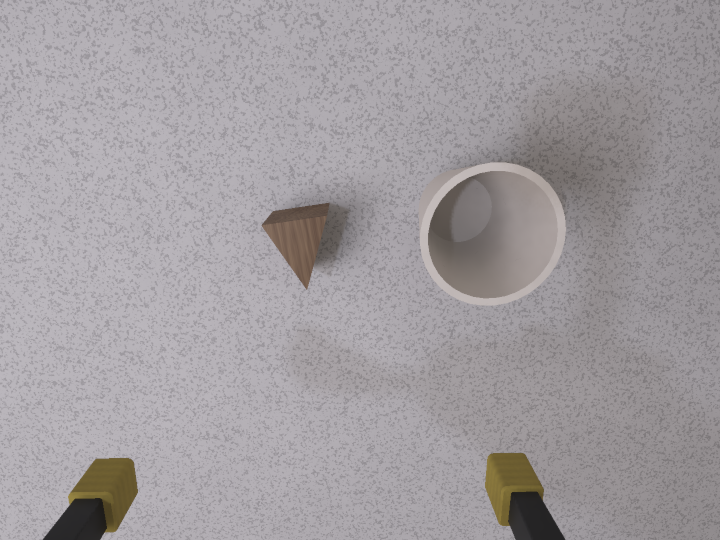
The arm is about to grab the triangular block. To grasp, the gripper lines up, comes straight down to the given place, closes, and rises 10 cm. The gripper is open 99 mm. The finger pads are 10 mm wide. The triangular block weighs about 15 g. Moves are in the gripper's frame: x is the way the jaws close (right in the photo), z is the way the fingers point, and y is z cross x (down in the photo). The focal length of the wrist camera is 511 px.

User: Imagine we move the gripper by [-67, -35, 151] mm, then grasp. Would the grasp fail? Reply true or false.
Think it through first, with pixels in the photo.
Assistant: Open fingertips: [113, 236] and [296, 236]
Their height above the table: 17 mm
Way in: a finger hits the triangular block at [304, 248].
Answer: true

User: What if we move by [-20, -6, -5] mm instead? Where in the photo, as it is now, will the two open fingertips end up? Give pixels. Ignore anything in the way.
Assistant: [49, 472] and [417, 467]

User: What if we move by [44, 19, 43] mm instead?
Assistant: [307, 441] and [568, 438]

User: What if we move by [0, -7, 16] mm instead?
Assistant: [153, 422] and [474, 418]

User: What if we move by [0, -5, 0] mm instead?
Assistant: [134, 460] and [486, 456]
